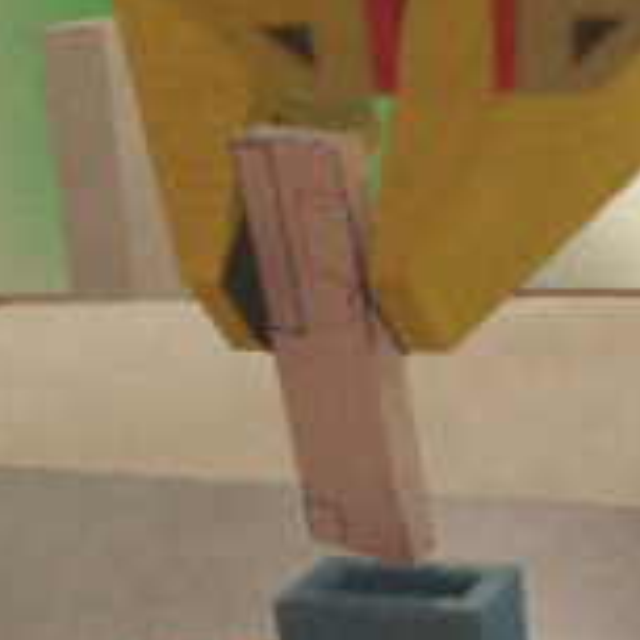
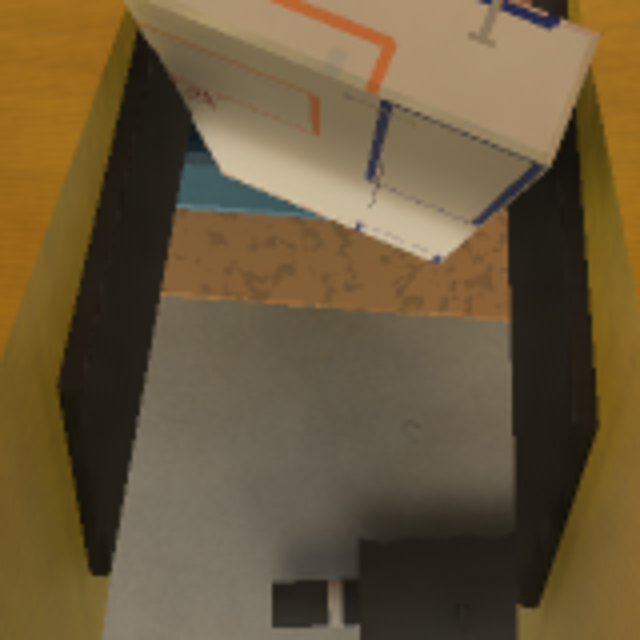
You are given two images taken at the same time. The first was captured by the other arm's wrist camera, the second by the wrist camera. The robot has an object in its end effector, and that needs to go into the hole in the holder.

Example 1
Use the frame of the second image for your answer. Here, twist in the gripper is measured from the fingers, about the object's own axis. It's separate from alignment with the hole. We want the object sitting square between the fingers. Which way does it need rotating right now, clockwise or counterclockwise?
It needs rotating counterclockwise, by 18.3°.

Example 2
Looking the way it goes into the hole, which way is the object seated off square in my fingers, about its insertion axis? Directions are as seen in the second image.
Clockwise

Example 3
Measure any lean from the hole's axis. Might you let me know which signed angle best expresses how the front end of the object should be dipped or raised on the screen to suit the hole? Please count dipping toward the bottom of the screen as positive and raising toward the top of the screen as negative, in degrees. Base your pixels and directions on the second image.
-10.5°

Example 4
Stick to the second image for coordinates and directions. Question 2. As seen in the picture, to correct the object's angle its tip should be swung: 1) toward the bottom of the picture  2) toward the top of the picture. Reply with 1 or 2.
2

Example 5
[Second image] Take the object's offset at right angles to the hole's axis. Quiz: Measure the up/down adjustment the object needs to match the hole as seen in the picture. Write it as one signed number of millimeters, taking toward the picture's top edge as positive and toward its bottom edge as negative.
+6.3 mm

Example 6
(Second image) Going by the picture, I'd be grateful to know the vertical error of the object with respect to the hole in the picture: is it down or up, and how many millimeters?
Down, 6.3 mm

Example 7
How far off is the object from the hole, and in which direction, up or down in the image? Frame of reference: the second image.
6.3 mm down

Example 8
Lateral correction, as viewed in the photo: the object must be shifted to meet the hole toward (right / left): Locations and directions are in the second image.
Left

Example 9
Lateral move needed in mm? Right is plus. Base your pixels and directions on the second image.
-5.8 mm

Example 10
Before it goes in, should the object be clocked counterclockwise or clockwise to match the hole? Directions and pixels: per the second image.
counterclockwise

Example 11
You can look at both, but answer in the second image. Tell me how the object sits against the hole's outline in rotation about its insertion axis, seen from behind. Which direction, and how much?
Clockwise, 18.4 degrees

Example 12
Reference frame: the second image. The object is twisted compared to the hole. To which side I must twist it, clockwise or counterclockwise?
Counterclockwise
